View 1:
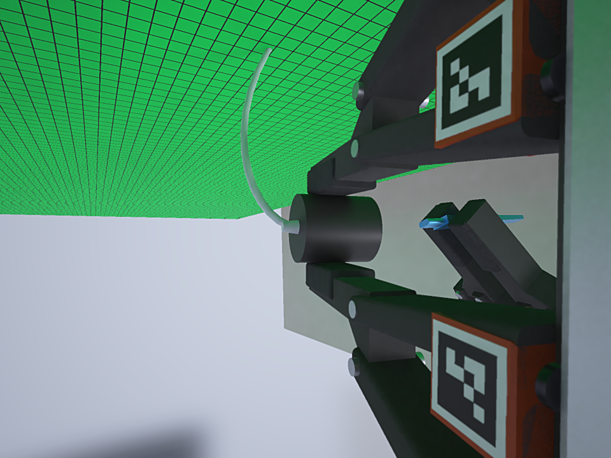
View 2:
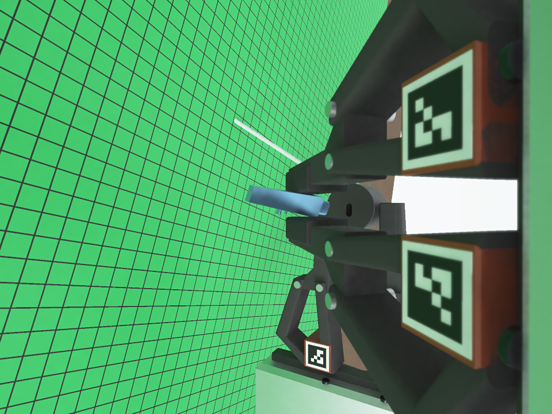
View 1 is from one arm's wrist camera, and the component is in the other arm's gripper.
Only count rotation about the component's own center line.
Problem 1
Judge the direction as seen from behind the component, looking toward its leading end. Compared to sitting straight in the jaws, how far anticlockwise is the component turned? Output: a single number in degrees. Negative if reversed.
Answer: -19
